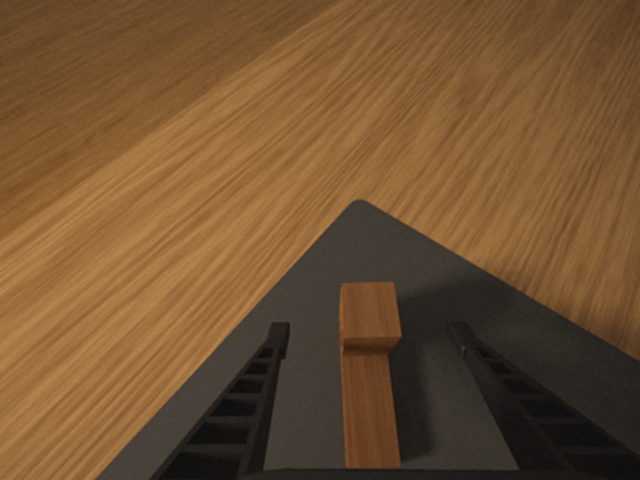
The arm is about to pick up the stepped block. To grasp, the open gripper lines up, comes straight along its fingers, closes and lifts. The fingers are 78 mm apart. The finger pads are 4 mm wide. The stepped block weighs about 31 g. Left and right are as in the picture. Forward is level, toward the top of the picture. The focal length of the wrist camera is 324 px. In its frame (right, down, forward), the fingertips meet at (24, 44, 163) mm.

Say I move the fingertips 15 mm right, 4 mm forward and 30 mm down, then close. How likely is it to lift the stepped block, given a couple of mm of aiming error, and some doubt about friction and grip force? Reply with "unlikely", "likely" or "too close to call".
likely
